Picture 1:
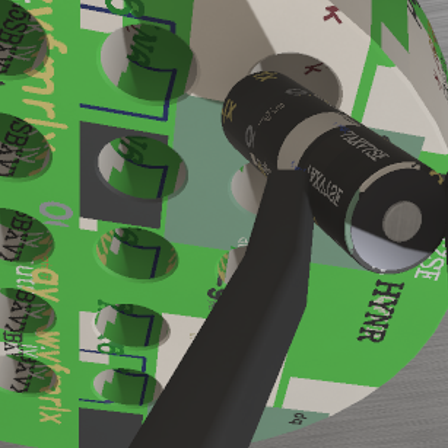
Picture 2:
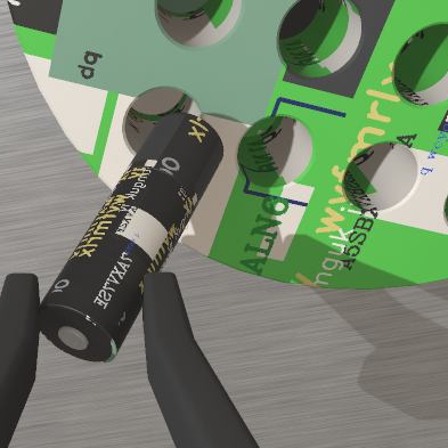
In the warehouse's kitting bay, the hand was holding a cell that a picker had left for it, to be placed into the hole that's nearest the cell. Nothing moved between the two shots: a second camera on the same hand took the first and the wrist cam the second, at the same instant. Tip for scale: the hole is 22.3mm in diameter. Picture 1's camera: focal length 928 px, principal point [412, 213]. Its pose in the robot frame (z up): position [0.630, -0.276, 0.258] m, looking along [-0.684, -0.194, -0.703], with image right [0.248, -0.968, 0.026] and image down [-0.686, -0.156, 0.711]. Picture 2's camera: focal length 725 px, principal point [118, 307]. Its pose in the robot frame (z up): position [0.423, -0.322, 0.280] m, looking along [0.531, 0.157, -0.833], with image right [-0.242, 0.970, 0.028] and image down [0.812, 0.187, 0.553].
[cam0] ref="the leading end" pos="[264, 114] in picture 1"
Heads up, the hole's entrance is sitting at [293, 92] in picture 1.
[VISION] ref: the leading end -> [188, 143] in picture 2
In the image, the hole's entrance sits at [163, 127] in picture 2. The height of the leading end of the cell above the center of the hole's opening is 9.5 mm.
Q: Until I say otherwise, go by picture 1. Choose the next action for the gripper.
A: Swing the cell's back end 22° to the left and 26° away from the viewer, pivoting on its leading end. Move the cell 6.2 mm to the right. Then slide it straight in.
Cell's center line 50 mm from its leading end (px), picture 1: [352, 183]
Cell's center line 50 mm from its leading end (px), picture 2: [111, 272]
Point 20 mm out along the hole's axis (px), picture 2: [169, 153]
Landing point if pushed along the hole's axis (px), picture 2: [184, 131]
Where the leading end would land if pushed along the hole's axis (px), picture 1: [267, 89]
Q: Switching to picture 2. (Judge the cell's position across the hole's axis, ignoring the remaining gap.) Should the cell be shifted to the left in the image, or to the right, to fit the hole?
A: It should be shifted to the left.
